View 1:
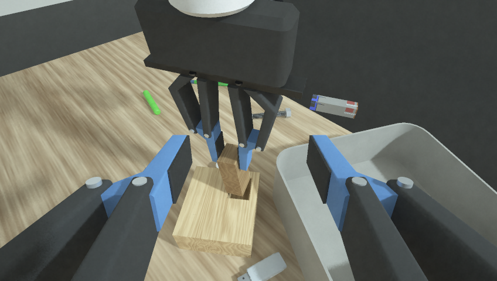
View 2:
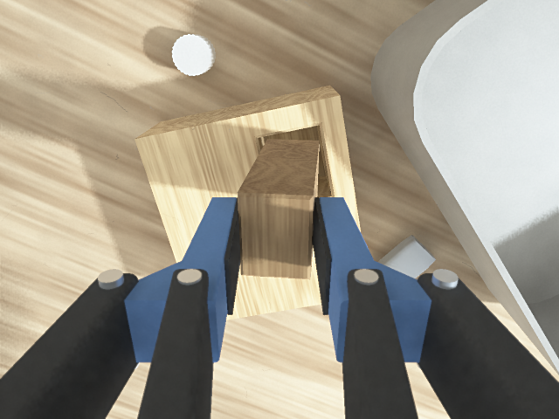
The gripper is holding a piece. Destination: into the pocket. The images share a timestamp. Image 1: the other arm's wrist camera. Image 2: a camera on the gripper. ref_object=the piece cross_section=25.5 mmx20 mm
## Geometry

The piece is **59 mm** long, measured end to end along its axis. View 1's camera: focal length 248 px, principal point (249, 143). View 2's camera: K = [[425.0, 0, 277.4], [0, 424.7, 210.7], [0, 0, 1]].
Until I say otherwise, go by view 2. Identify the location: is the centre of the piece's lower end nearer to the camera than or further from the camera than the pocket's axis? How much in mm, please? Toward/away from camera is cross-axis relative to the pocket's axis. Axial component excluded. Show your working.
View 2: tip at (293, 170), pocket at (295, 168)
View 1: tip at (238, 185), pocket at (239, 187)
Let g be the gap along the axis, d the offset away from view 2's camera, and s the offset to the right in view 2
s ≈ -1.2 mm
In view 2 it looks 0.8 mm out along the axis: 0.28 g + 0.96 d + 0.01 s = 0.8
In view 1 it looks 1.7 mm out along the axis: 0.55 g - 0.79 d - 0.27 s = 1.7
Solving: g = 2.6 mm, d = 0.1 mm
Answer: 0.1 mm further
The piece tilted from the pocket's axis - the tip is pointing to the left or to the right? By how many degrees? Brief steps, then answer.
Tip at (293, 170)
50 mm back along its center line: (278, 224)
If it were straight, that would be at (296, 221)
The difference has a component of 18.0 px to the left
At about 3.47 px/mm, that's 18.0 / 3.47 = 5.2 mm
Its back end leans asin(5.2 / 50) = 6° that way, so its tip points to the right
Answer: 6° right
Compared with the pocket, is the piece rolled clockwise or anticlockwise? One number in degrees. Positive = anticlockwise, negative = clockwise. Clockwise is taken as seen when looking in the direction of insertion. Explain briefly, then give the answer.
Across its tip, its midline runs from (270, 170) to (316, 171)
Matched to the pocket, that would run from (270, 174) to (315, 167)
So it's rolled about 12° clockwise
Answer: -12
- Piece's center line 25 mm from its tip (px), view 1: (235, 173)
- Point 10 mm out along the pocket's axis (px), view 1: (239, 182)
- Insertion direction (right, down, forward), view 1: [0.00, 0.69, 0.73]
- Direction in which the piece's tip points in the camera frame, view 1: [0.11, 0.69, 0.72]
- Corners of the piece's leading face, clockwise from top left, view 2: (269, 140), (317, 142), (315, 199), (270, 197)
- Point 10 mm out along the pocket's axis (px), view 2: (296, 176)
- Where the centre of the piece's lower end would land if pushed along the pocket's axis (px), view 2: (292, 169)
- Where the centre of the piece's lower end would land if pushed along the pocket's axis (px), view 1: (238, 187)
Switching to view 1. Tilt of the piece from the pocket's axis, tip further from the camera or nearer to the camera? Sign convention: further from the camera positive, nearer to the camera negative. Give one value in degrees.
-1
